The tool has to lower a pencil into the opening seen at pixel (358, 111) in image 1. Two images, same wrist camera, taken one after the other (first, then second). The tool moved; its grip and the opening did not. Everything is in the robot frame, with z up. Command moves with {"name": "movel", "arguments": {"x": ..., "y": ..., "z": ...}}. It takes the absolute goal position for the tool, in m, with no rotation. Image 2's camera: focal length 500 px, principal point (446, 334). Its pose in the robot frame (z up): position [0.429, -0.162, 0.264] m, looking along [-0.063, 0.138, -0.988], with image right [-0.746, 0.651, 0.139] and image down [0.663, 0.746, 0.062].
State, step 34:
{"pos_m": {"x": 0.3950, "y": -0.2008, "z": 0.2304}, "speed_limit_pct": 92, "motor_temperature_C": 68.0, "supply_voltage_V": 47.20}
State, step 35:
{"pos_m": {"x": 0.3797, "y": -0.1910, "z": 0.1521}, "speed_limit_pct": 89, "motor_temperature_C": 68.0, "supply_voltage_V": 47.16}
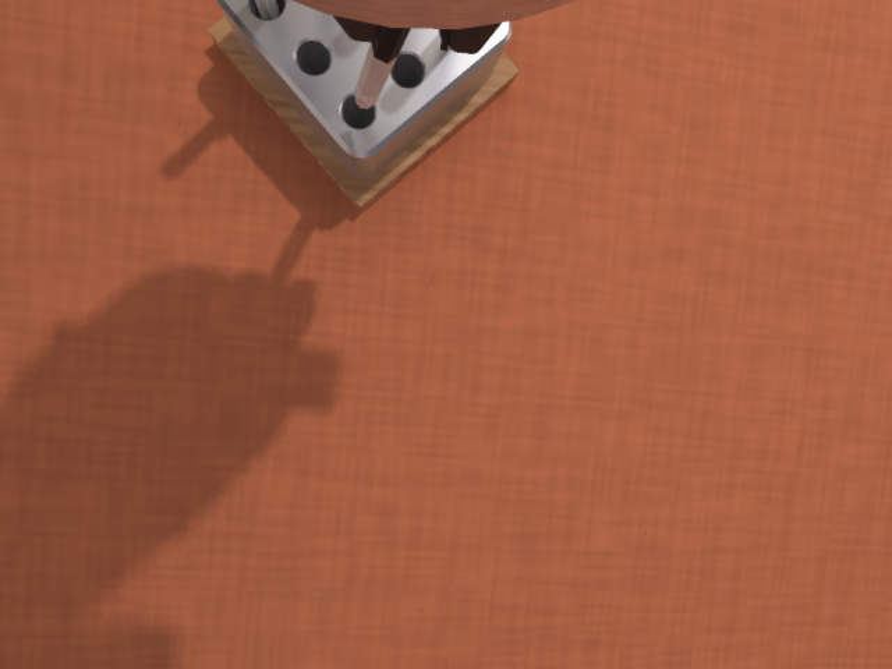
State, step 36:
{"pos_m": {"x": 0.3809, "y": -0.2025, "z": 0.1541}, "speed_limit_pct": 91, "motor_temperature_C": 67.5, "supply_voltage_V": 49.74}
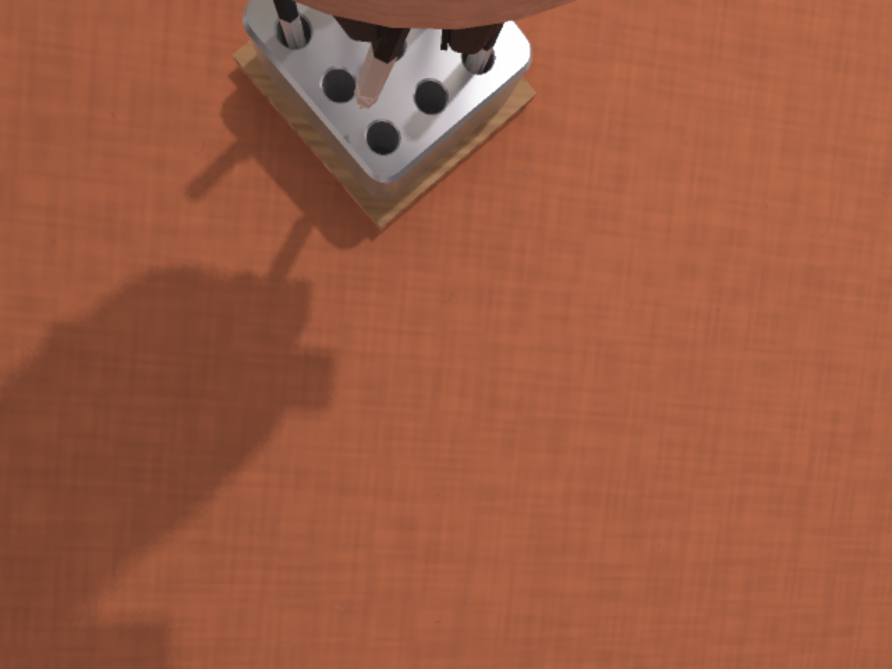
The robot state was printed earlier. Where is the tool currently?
{"x": 0.3809, "y": -0.2025, "z": 0.1541}

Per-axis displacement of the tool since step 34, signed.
{"x": -0.0141, "y": -0.0017, "z": -0.0763}
